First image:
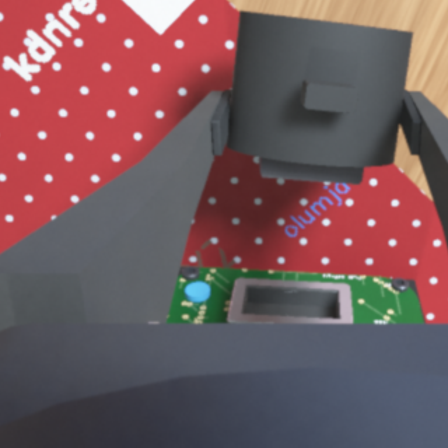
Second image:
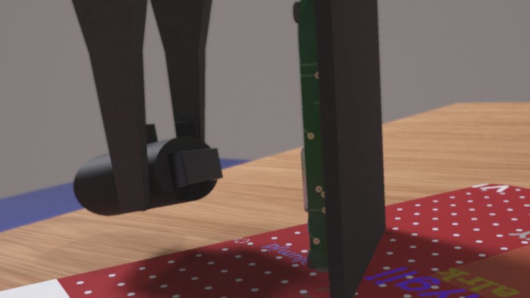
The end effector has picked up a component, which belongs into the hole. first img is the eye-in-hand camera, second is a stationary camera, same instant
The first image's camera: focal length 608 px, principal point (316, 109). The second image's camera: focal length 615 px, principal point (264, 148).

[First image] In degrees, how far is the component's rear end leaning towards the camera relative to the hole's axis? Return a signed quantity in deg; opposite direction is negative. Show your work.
If it were straight, the component would be seen about 64° from end-on
It's seen about 75° from end-on
Its rear end leans 75 - 64 = 11° farther from the camera, so its leading end points closer to the camera
Answer: -11

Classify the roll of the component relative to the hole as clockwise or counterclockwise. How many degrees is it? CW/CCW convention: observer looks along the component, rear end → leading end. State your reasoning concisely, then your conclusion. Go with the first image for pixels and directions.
Across its leading end, its midline runs from (261, 170) to (354, 178)
Matched to the hole, that would run from (261, 169) to (355, 180)
So it's rolled about 7° counterclockwise
Answer: 7° counterclockwise

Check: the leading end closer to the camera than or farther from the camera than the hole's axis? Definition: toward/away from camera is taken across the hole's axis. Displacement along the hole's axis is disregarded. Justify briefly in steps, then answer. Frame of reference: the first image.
The first image: leading end at (308, 174), hole at (291, 301)
The second image: leading end at (204, 165), hole at (315, 170)
Let g be the gap along the axis, d the offset away from the first image's camera, and s the offset to the right in the first image
s ≈ 2.5 mm
In the first image it looks 34.1 mm out along the axis: 0.79 g + 0.61 d = 34.1
In the second image it looks -2.0 mm across the axis (down is positive): 0.98 d - 0.2 s = -2.0
Solving: g = 44.3 mm, d = -1.5 mm
Answer: closer

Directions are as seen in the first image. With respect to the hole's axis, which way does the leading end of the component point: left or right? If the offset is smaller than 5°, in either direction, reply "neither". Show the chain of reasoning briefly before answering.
Leading end at (308, 174)
30 mm back along its center line: (321, 69)
If it were straight, that would be at (315, 72)
The difference has a component of 6.4 px right
At about 3.71 px/mm, that's 6.4 / 3.71 = 1.7 mm
Its rear end leans asin(1.7 / 30) = 3° that way, so its leading end points left
Answer: neither

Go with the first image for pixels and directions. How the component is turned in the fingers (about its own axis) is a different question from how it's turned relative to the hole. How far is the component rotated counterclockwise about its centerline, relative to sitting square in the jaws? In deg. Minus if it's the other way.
8

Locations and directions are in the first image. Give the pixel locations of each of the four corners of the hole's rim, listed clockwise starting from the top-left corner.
(247, 285), (337, 290), (338, 317), (243, 312)

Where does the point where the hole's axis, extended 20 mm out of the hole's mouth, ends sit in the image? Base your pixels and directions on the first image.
(295, 245)

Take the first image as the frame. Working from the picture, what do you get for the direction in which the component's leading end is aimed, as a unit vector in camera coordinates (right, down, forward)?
[-0.12, 0.98, 0.16]

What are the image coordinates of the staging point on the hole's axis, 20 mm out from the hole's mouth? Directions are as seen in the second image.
(262, 170)

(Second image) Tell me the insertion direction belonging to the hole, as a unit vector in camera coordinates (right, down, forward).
[0.95, -0.02, -0.32]

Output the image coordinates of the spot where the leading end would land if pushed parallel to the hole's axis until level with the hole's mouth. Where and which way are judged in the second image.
(317, 164)

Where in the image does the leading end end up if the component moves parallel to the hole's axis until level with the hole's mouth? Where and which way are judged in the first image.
(299, 304)
